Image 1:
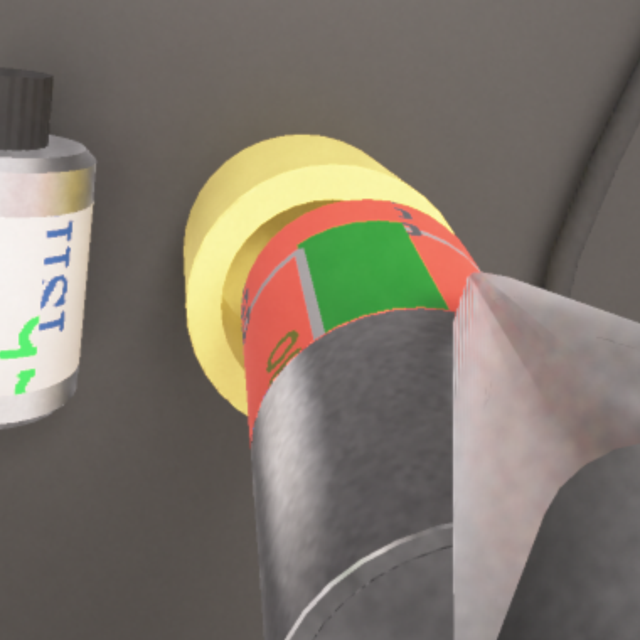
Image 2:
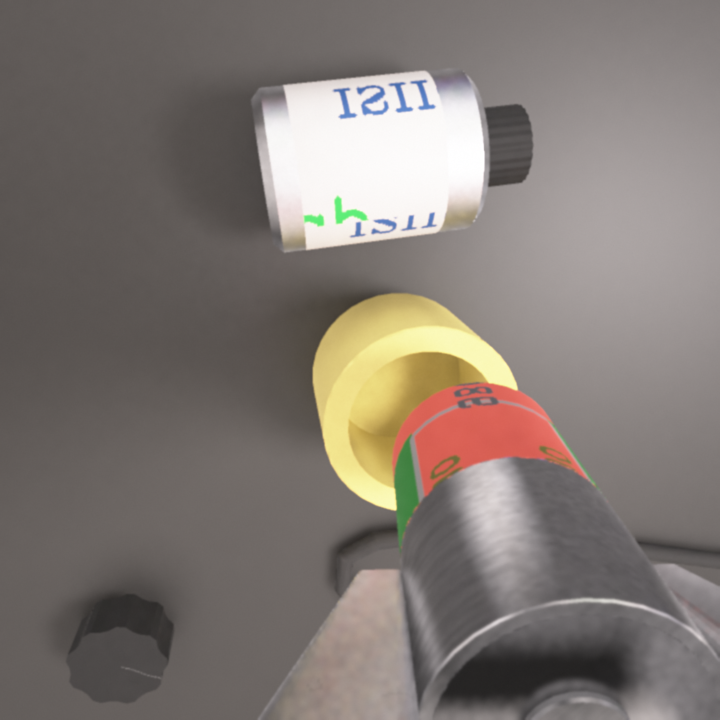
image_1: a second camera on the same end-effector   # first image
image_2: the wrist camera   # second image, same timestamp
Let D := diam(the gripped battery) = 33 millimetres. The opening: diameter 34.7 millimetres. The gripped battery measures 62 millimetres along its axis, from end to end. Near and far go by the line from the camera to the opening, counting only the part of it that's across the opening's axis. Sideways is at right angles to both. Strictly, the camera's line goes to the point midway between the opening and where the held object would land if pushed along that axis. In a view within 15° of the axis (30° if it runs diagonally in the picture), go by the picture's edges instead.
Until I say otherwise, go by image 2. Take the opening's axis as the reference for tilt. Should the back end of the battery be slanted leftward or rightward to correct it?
It should be slanted rightward.
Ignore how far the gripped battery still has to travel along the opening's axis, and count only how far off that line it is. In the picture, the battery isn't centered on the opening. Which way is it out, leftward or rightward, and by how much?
Rightward, 5.8 mm
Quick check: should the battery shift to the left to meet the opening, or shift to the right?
It should shift to the left.
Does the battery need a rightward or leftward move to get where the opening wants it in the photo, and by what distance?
Leftward, 5.8 mm
